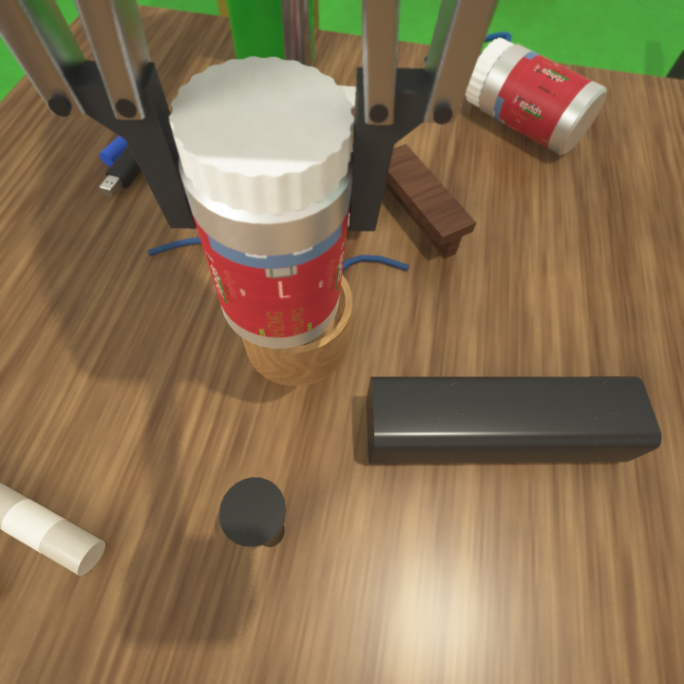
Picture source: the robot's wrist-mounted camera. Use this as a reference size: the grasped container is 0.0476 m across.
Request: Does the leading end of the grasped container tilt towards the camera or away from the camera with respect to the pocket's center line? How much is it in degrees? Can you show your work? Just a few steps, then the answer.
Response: If it were straight, the grasped container would be seen about 35° from end-on
It's seen about 33° from end-on
Its top leans 35 - 33 = 2° towards the camera, so its leading end points away from the camera
Final answer: away, 2°
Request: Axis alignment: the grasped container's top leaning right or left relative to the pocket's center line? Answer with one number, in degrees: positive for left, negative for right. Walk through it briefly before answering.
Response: Leading end at [281, 299]
50 mm back along its center line: [272, 213]
If it were straight, that would be at [267, 210]
The difference has a component of 5.4 px right
At about 3.18 px/mm, that's 5.4 / 3.18 = 1.7 mm
Its top leans asin(1.7 / 50) = 2° that way, so its leading end points left
Final answer: -2
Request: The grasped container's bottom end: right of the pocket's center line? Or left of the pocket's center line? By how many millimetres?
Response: left, 5.3 mm
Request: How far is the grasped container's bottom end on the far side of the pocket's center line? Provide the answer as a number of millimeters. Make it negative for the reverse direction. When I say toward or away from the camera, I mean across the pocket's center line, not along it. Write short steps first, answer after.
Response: Leading end at [281, 299], pocket at [293, 300]
Gap along the axis ≈ 32.0 mm
Pushed straight in, it lands at [287, 337]
Its miss has a component of 36.0 px towards the camera
Scale that way ≈ 1.76 px/mm
Offset = 36.0 / 1.76 = 20.5 mm
Final answer: -20.5
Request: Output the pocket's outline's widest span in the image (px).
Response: 105 px
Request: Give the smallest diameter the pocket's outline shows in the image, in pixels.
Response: 86 px
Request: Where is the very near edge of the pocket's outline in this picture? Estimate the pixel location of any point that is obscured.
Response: [299, 345]
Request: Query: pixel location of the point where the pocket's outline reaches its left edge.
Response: [240, 307]
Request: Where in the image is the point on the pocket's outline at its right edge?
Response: [344, 294]
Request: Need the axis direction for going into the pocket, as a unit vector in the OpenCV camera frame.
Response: [-0.03, 0.48, 0.87]
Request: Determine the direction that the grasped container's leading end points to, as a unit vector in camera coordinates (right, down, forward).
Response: [-0.06, 0.46, 0.88]
